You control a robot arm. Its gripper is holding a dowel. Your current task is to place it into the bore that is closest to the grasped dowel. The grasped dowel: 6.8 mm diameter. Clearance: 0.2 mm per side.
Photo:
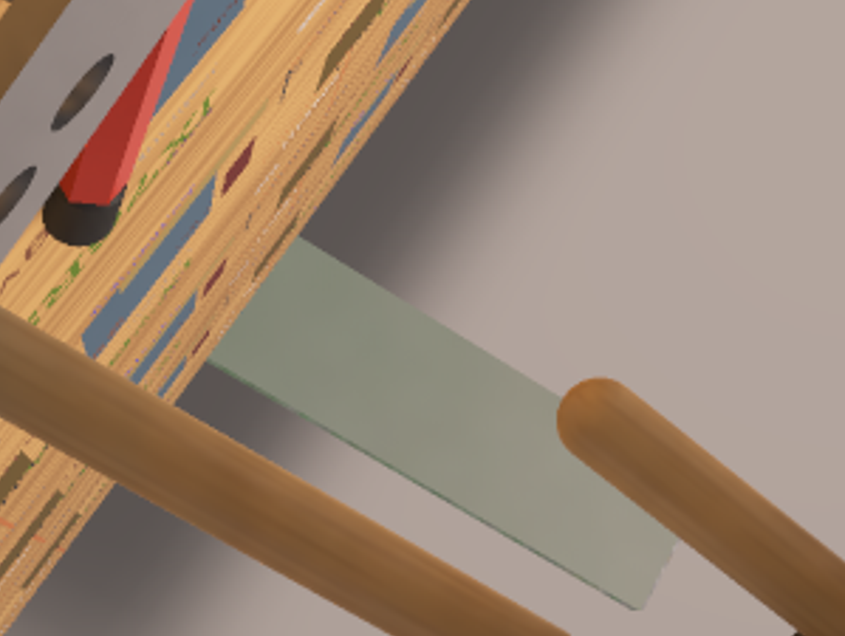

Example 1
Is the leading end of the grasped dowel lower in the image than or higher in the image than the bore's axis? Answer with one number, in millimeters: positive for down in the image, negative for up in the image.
0
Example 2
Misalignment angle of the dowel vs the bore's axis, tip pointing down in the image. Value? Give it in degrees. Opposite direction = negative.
-6
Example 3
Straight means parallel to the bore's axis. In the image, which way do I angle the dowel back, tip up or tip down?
Tip down
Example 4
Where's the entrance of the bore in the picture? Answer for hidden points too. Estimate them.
[83, 92]
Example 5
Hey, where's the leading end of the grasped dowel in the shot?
[566, 394]
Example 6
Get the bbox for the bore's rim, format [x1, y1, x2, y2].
[51, 53, 114, 131]
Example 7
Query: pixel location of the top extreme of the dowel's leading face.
[579, 378]
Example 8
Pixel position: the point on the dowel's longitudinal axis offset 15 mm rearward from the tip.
[708, 506]
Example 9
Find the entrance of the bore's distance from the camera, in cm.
12.6 cm
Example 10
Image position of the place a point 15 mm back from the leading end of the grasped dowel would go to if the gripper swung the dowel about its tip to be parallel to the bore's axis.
[719, 488]
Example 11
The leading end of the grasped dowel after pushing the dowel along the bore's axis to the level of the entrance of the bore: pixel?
[79, 93]
